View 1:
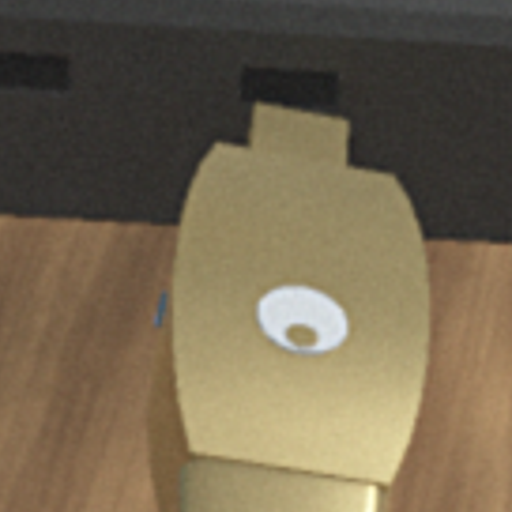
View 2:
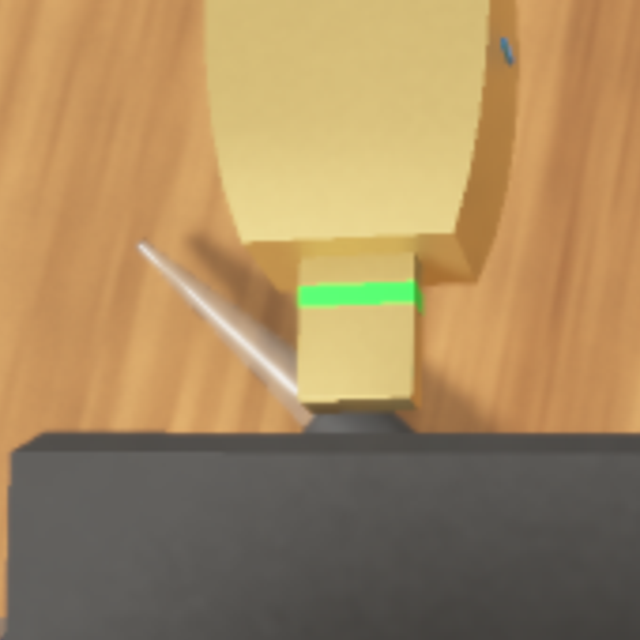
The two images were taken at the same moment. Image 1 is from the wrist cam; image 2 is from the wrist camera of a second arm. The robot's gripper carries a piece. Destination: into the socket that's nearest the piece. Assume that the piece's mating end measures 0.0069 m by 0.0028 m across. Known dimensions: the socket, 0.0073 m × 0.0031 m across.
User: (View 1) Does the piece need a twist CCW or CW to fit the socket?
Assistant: It needs a 9° twist CCW.

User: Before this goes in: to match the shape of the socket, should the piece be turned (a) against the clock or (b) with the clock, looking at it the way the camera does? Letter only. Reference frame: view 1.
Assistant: a

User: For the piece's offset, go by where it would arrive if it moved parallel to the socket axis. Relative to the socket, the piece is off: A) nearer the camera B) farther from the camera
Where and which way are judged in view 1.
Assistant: B

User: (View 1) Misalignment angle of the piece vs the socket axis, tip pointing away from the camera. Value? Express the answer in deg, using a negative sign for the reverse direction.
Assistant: -3

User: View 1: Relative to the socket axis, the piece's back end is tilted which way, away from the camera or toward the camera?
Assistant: Away
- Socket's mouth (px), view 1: (290,89)
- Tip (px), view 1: (298,125)
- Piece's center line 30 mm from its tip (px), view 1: (283,420)
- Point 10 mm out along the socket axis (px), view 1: (286,171)
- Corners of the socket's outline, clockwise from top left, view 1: (241,69), (340,74), (337,110), (240,104)
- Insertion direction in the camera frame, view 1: [0.01, -0.75, 0.66]
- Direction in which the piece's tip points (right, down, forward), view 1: [0.02, -0.78, 0.62]
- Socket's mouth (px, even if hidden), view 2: (369,451)
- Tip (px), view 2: (359,405)
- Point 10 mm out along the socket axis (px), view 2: (370,284)
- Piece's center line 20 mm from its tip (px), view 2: (366,86)
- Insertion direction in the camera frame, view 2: [0.00, 0.99, -0.10]
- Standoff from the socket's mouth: 3.0 mm
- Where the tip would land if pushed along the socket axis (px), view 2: (359,455)
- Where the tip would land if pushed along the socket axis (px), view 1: (298,102)

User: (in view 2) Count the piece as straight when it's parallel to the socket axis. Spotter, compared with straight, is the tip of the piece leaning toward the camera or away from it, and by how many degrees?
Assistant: Toward the camera, 3°

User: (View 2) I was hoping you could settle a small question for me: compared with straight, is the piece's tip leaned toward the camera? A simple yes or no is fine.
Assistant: Yes
